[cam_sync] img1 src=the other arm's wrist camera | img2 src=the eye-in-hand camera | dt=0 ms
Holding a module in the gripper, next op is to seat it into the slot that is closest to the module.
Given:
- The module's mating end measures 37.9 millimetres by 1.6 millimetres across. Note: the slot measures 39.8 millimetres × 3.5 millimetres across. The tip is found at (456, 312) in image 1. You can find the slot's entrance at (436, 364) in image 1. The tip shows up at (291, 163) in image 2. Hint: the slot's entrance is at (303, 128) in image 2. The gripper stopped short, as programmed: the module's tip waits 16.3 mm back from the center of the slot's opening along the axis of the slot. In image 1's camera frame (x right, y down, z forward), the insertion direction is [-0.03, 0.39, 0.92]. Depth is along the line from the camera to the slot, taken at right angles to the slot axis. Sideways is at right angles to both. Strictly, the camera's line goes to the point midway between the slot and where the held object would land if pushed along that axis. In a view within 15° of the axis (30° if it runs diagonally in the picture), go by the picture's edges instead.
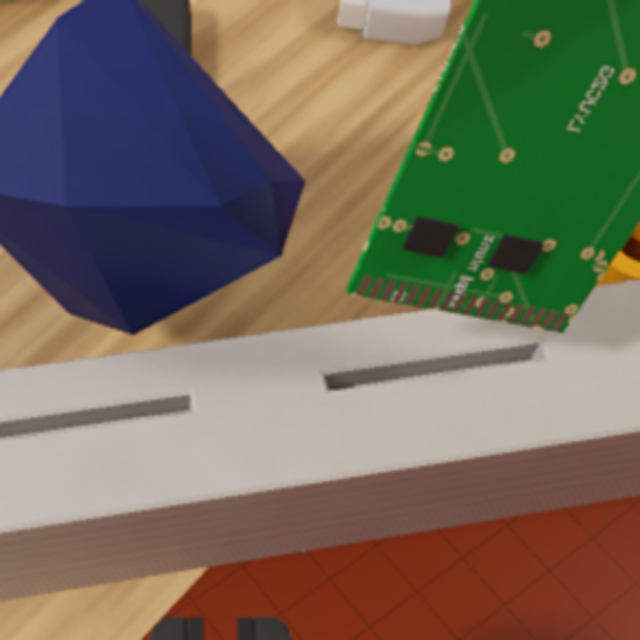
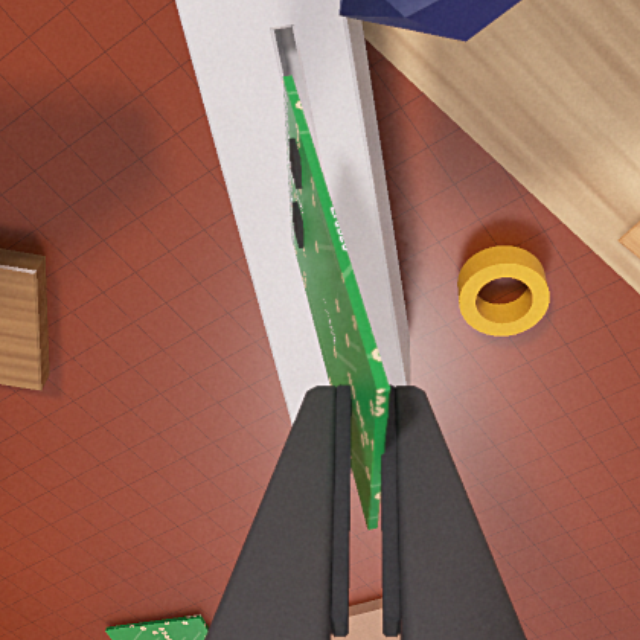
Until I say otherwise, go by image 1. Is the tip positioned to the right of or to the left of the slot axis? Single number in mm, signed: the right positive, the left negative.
-0.4
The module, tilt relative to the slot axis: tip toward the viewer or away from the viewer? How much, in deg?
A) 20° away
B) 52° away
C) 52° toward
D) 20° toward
D
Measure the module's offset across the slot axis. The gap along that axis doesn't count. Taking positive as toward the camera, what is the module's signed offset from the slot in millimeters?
+1.0 mm
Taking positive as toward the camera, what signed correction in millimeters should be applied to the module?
-1.0 mm
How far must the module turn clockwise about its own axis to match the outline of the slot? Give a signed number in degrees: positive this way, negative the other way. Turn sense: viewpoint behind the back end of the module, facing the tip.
-9
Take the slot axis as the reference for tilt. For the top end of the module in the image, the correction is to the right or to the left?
left
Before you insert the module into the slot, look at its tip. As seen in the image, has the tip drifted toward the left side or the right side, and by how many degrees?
The left side, 6 degrees
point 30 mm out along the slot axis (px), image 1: (486, 251)
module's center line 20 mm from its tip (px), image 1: (519, 202)
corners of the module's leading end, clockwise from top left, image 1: (345, 288), (559, 327), (562, 334), (347, 295)
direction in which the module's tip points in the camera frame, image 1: [-0.26, 0.61, 0.74]
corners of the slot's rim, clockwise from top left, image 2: (273, 30), (292, 27), (329, 214), (313, 216)
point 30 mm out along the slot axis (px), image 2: (287, 205)
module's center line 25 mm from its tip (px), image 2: (319, 263)
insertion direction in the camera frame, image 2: [0.03, -0.59, 0.80]
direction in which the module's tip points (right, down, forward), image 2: [-0.24, -0.75, 0.61]
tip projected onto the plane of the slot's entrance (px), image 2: (299, 124)
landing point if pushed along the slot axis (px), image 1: (432, 368)
